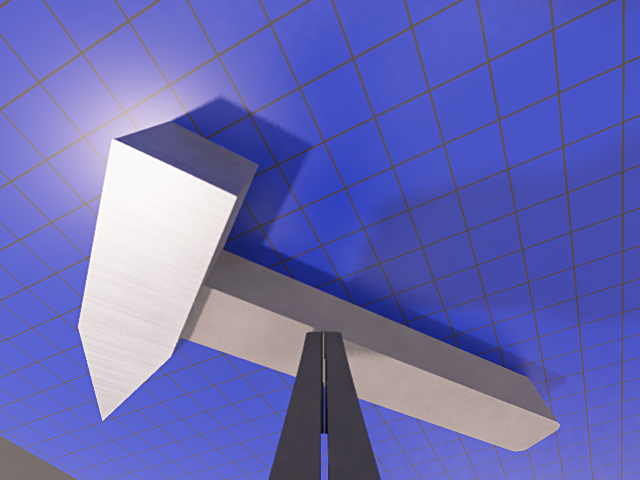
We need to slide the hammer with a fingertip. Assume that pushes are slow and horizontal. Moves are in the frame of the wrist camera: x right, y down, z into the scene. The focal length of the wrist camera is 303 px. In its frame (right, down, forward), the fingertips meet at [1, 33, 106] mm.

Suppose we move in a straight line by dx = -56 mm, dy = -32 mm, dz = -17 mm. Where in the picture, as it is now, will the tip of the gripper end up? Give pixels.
[135, 246]

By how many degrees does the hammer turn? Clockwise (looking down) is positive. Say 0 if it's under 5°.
-24
